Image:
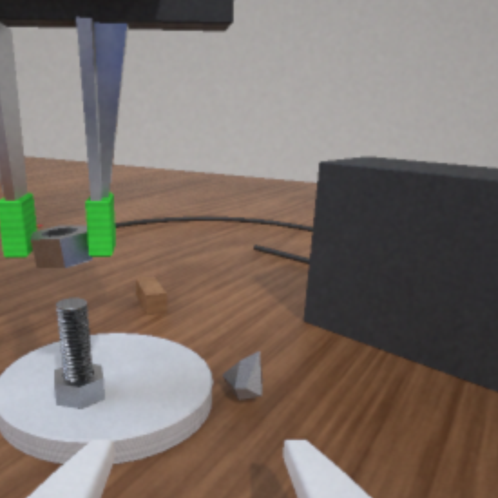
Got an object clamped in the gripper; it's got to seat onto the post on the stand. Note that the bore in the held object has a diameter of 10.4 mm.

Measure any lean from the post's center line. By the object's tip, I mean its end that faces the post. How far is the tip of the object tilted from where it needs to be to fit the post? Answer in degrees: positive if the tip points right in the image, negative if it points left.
+5°
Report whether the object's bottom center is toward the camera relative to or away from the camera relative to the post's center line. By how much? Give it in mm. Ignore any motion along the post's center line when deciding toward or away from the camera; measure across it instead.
Toward, 4 mm
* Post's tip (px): (71, 302)
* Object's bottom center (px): (65, 260)
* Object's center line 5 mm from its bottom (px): (61, 243)
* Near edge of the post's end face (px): (72, 308)
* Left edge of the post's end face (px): (56, 304)
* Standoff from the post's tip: 15 mm
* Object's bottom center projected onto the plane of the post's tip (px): (69, 307)
